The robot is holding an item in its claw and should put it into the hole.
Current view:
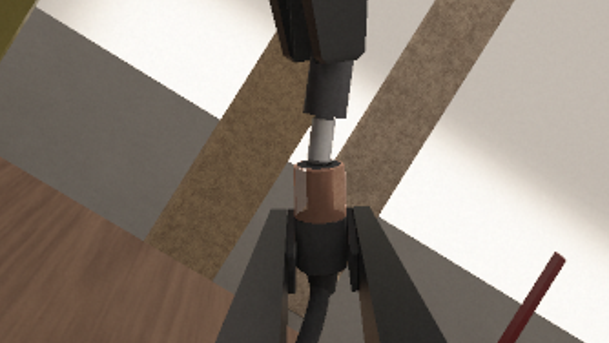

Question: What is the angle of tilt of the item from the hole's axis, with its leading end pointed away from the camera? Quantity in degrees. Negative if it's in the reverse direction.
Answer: -6
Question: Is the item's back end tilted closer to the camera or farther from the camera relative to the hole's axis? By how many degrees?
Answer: farther, 6°
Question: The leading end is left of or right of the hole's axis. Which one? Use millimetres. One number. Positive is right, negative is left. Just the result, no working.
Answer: -0.2
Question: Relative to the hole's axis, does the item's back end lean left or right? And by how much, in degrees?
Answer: right, 9°
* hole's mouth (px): x=319, y=164
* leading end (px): x=318, y=163
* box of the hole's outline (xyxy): [305, 161, 332, 167]
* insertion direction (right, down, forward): [0.03, 1.00, 0.03]
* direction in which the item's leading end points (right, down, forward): [-0.13, 0.99, -0.07]
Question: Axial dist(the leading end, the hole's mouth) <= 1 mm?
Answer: yes
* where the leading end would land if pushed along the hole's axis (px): x=318, y=165
